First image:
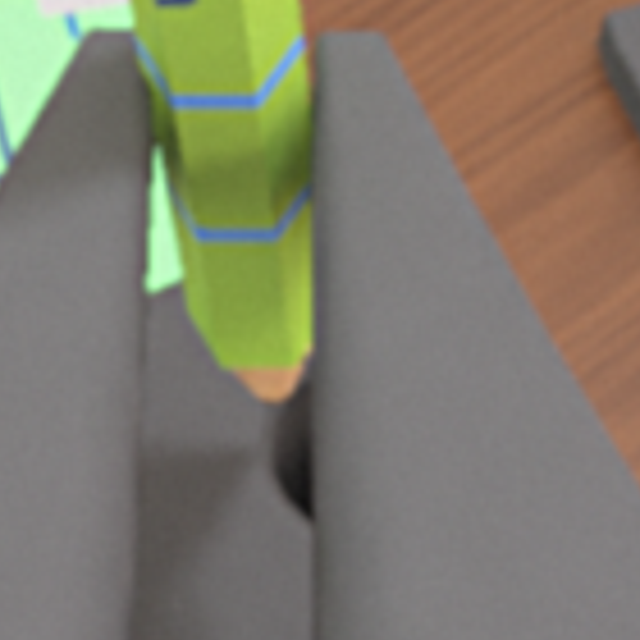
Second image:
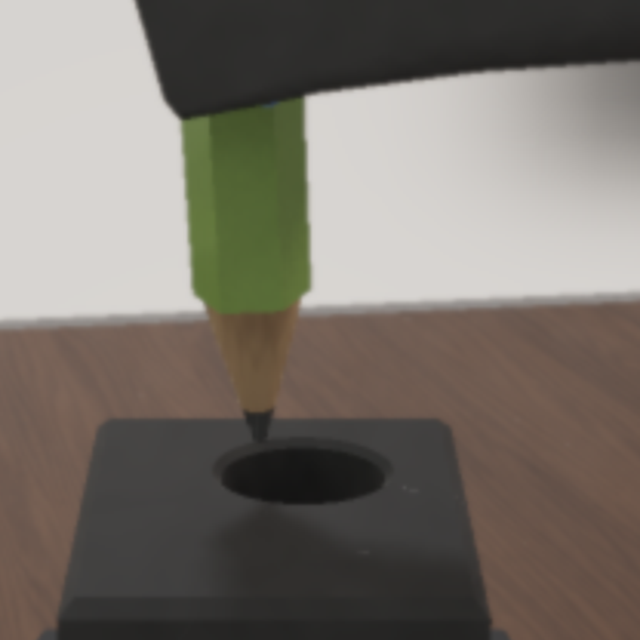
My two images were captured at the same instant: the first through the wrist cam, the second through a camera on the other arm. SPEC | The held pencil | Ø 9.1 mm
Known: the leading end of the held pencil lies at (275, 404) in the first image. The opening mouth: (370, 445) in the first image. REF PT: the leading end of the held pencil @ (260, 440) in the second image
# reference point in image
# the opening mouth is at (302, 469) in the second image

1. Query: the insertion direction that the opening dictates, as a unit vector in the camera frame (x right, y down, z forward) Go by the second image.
[0.00, 0.89, 0.45]
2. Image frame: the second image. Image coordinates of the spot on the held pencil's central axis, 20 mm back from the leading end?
(246, 193)
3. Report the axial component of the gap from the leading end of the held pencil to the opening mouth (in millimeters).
5 mm
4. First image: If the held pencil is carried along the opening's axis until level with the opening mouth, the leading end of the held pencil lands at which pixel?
(273, 436)
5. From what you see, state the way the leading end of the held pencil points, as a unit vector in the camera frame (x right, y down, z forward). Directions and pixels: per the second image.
[0.04, 0.85, 0.52]
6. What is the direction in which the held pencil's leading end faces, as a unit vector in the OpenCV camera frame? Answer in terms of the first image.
[0.08, 0.54, 0.84]
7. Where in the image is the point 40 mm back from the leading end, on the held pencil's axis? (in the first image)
(222, 61)
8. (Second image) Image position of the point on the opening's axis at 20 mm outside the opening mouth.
(304, 227)
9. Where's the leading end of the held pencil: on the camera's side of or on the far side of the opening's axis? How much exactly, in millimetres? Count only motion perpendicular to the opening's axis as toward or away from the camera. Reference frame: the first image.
0 mm
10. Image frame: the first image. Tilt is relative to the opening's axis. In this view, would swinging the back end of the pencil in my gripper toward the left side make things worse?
Yes
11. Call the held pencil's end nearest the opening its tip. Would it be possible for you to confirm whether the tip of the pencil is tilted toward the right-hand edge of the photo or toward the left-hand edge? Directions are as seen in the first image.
It is tilted toward the right-hand edge.
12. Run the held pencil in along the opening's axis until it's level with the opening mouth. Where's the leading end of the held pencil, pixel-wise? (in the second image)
(260, 495)
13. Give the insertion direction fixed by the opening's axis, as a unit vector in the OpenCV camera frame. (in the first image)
[-0.01, 0.54, 0.84]
